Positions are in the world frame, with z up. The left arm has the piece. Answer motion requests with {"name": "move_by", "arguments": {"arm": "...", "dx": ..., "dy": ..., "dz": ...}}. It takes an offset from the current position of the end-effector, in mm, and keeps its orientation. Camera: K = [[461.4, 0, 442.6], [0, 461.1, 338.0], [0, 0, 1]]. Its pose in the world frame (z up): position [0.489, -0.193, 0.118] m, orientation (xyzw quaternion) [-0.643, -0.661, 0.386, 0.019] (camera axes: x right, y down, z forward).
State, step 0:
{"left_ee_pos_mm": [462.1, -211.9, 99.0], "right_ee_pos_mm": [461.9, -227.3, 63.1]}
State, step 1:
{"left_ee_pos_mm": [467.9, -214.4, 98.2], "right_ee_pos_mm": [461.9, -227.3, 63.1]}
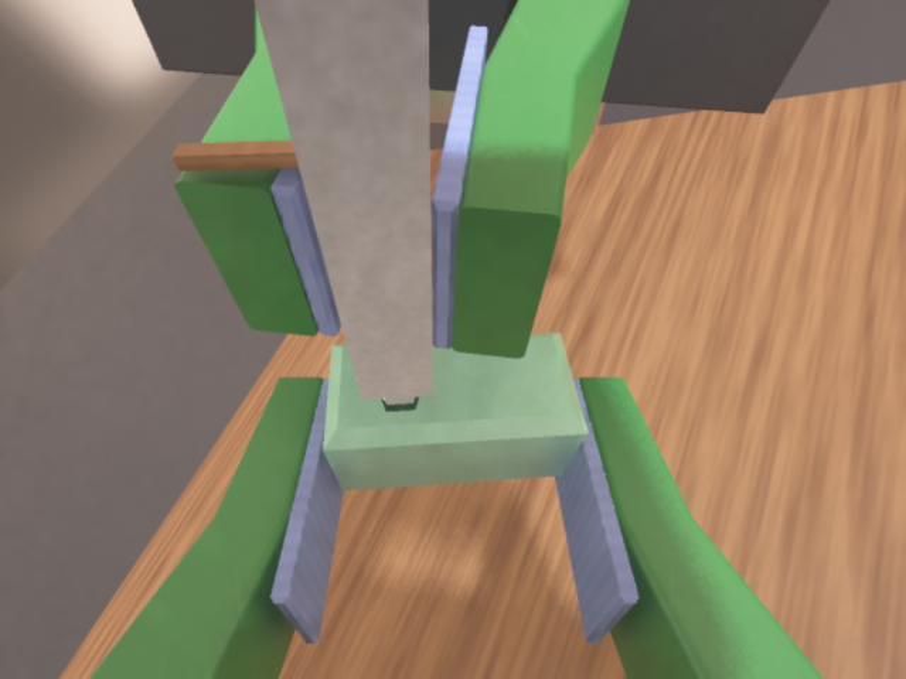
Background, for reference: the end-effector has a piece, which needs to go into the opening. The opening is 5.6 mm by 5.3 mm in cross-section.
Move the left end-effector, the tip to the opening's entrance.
{"name": "move_by", "arguments": {"arm": "left", "dx": 0.2, "dy": -0.5, "dz": -0.9}}
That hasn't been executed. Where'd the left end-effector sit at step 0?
[462.1, -211.9, 99.0]
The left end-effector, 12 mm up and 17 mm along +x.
{"name": "move_by", "arguments": {"arm": "left", "dx": 17.0, "dy": 0.0, "dz": 12.0}}
